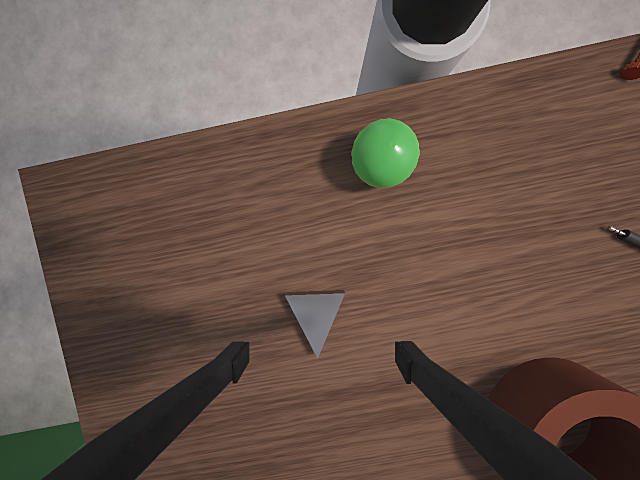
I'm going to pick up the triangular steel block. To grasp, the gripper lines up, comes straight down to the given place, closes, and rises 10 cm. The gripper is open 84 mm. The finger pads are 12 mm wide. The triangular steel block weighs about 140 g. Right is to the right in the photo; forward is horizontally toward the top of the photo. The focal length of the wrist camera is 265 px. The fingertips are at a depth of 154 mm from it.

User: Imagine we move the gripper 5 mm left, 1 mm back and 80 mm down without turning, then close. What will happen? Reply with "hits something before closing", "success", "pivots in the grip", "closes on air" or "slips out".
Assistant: success

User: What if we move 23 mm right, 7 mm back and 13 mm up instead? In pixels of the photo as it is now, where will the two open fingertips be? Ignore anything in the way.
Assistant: (285, 375) and (444, 375)

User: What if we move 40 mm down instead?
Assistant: (265, 326) and (380, 325)
